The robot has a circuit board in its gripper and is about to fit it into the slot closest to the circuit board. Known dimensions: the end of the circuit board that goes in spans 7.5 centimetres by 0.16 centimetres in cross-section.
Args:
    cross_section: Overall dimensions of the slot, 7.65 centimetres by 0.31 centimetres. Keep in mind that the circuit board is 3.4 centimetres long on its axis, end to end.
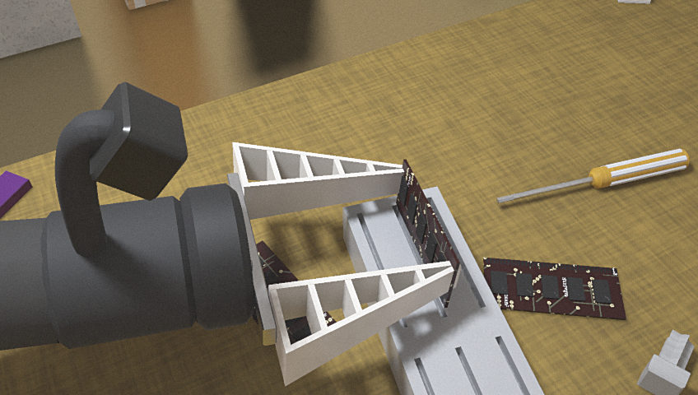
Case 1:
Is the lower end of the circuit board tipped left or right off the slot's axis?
Left

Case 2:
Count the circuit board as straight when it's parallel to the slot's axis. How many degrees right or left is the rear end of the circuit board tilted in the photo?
3.3° right.

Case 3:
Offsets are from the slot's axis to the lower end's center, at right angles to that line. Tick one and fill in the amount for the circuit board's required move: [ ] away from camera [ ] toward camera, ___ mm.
Toward camera, 1.5 mm

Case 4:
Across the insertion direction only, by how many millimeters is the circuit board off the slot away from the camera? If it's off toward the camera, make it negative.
+1.5 mm

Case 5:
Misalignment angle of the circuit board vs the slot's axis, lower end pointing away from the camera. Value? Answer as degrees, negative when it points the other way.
-6.0

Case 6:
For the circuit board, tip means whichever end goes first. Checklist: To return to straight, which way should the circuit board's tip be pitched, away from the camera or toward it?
The tip should be pitched 6.0° away from the camera.
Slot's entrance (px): (417, 257)
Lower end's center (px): (419, 252)
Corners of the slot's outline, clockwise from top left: (391, 206), (397, 204), (447, 316), (441, 317)
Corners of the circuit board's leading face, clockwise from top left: (396, 206), (399, 205), (446, 305), (443, 305)
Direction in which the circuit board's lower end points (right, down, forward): [-0.07, 0.73, 0.68]
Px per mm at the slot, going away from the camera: 1.5
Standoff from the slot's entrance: 2.8 mm
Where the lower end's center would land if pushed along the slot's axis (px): (419, 255)
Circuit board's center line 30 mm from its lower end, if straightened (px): (424, 216)
